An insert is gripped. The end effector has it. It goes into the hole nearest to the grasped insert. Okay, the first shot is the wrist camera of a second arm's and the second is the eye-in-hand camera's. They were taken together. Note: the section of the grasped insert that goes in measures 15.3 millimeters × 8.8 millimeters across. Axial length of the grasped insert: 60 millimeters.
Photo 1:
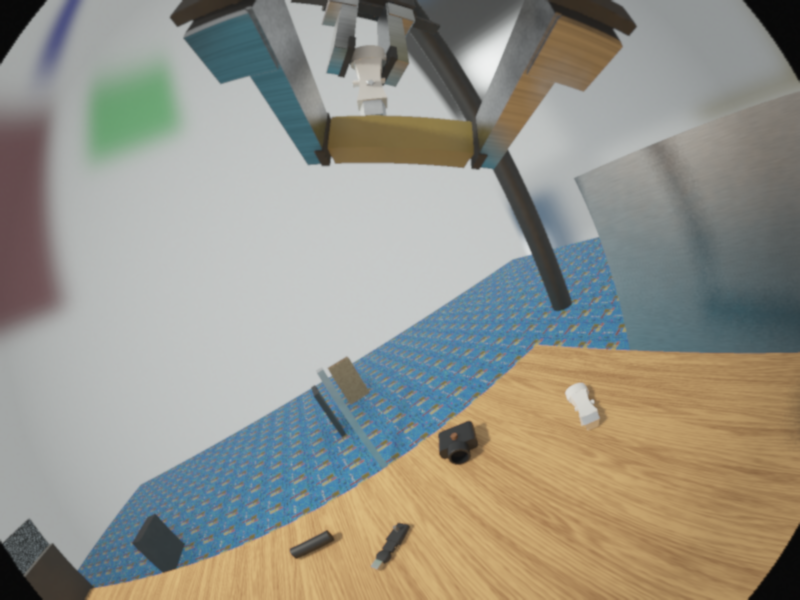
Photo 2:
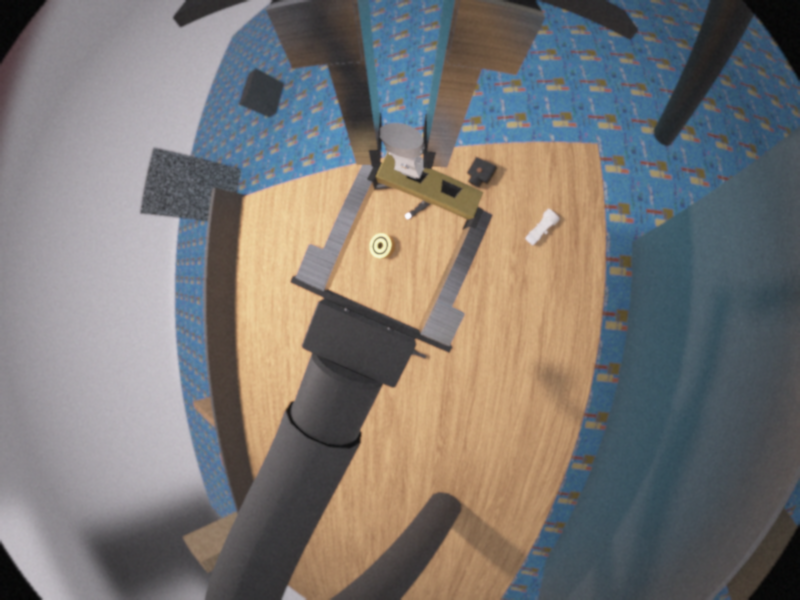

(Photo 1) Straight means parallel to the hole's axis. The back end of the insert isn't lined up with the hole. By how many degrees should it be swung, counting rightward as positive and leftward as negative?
+7.6°

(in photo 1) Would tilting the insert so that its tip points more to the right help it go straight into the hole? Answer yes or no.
no

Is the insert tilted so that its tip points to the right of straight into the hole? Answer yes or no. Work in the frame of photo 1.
yes

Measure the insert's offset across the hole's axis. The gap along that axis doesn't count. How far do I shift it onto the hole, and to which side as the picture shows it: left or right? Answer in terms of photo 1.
3.8 mm to the right

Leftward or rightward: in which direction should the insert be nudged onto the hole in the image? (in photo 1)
Rightward

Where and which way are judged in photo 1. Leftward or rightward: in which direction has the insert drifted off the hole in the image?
Leftward
